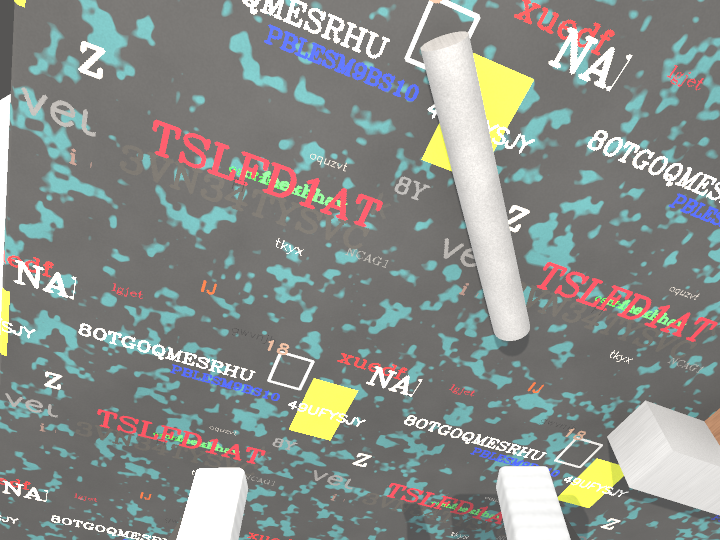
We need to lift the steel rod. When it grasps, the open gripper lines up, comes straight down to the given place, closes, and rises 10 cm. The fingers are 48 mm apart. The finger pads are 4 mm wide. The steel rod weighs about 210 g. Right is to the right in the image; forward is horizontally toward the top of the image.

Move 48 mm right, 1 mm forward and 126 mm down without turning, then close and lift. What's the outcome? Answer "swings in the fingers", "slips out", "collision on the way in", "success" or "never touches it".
slips out

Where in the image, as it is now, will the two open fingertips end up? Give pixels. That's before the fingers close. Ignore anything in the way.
(431, 186) and (559, 184)

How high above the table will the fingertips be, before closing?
13 mm

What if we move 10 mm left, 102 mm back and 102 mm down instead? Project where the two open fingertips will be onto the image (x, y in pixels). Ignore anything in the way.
(290, 418) and (398, 417)

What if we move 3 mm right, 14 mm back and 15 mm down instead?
(279, 457) and (489, 455)

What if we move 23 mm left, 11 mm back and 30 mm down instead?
(180, 398) and (374, 397)

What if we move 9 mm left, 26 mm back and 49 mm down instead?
(255, 384) and (420, 383)

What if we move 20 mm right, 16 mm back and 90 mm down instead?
(357, 276) and (498, 274)
